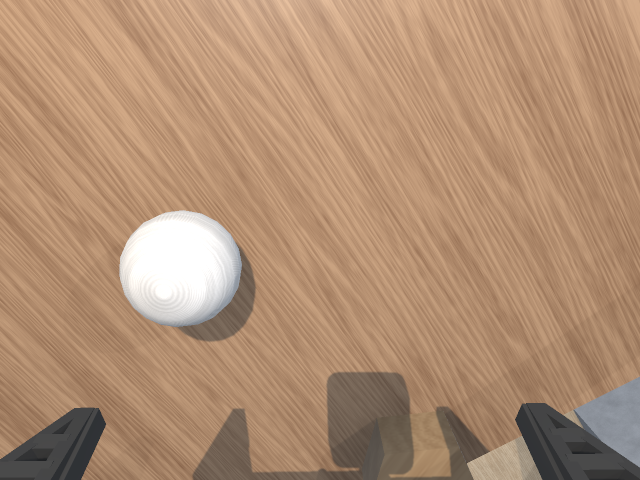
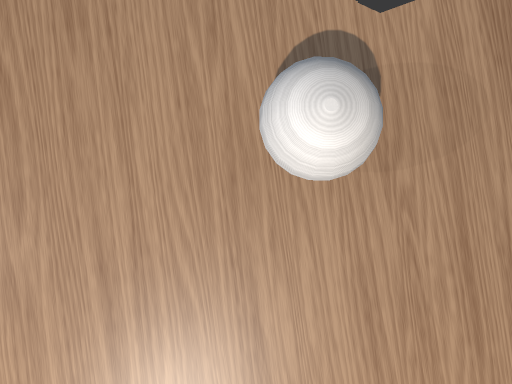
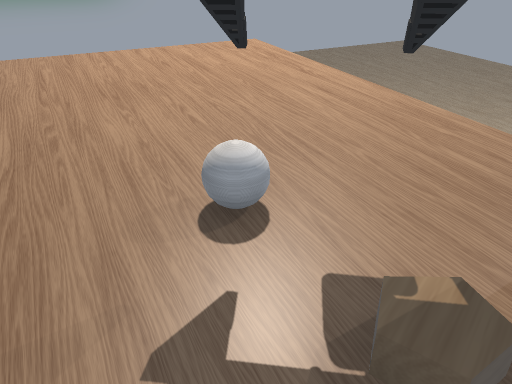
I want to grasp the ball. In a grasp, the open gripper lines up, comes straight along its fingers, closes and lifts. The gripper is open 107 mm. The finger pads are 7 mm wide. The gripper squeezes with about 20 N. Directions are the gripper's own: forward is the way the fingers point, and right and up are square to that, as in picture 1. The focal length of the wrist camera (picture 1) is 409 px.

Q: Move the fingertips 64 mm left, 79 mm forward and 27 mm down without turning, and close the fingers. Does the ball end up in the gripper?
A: No.
